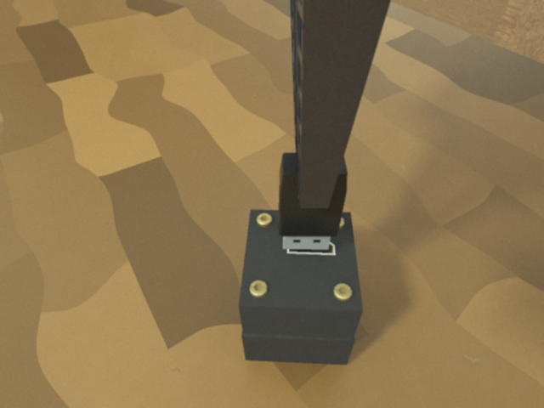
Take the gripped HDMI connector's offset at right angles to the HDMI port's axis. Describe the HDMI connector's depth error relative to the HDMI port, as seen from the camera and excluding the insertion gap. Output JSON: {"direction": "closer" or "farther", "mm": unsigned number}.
{"direction": "closer", "mm": 3}
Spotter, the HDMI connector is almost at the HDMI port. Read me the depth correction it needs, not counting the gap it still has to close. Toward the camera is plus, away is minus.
-3 mm
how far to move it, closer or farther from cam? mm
farther, 3 mm
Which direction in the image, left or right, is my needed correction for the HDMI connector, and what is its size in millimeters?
Right, 2 mm
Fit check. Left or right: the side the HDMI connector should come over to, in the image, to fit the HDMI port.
Right
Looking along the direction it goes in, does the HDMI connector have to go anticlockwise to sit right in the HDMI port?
No
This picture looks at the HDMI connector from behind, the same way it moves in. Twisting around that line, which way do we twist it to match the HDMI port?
Clockwise.
